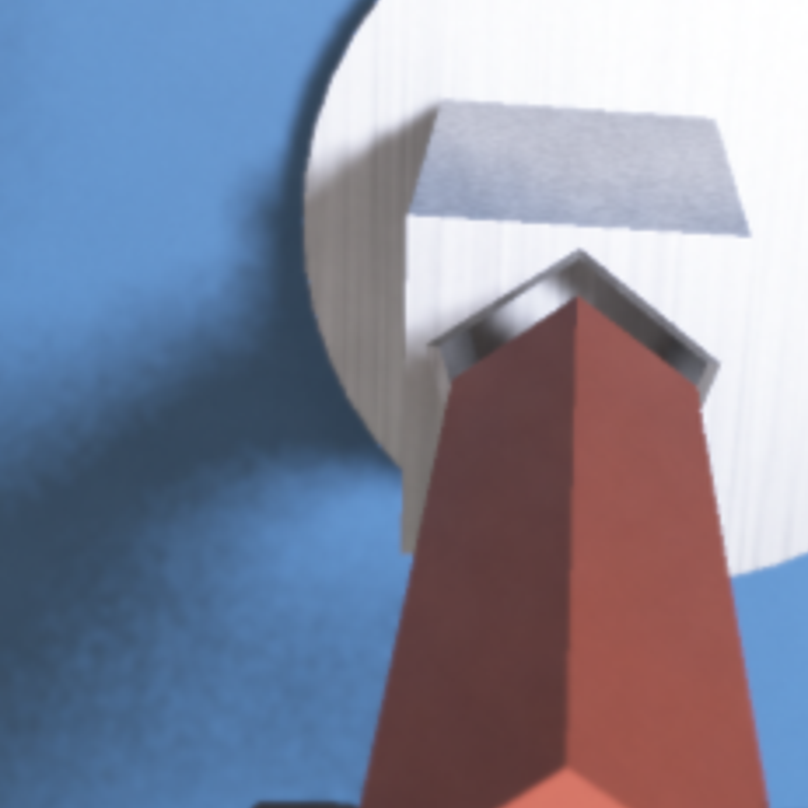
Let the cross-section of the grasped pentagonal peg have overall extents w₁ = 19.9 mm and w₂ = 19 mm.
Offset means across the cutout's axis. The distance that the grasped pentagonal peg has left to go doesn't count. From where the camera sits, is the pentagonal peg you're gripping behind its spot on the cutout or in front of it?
In front
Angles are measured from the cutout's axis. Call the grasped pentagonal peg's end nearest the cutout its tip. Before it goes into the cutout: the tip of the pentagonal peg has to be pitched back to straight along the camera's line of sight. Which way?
Toward the lens
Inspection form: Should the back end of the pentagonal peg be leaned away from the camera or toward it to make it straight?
The back end should be leaned 2° away from the camera.
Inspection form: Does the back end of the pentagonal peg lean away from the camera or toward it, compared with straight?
The back end leans 2° toward the camera.
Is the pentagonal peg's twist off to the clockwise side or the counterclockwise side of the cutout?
counterclockwise
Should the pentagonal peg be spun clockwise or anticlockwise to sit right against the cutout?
clockwise
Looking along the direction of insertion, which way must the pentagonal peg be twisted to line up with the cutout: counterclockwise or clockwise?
clockwise
